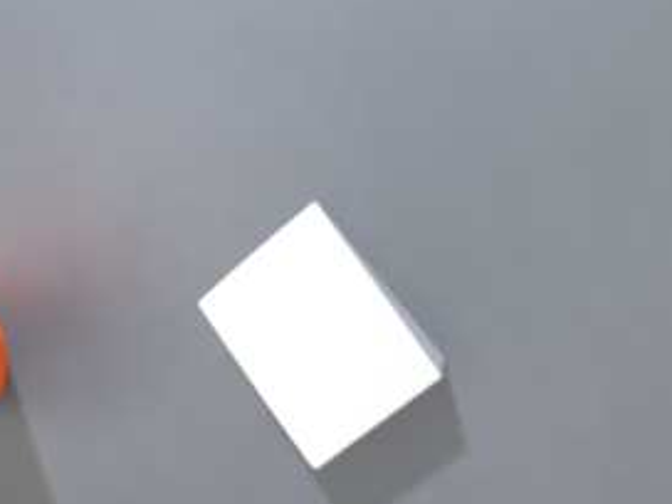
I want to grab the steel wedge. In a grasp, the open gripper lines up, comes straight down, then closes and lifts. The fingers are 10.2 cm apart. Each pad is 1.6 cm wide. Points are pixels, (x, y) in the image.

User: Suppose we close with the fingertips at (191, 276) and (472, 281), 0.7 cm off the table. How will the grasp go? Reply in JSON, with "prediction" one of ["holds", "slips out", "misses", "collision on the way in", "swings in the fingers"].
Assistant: {"prediction": "slips out"}
